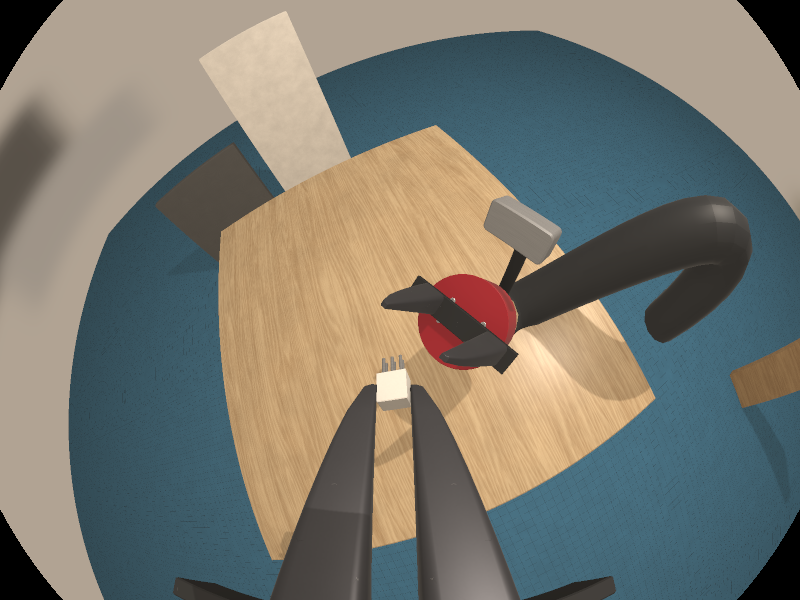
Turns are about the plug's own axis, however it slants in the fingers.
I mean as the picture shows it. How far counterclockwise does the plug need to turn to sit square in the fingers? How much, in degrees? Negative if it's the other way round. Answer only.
-16

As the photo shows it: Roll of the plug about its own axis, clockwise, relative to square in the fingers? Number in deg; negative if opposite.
-16
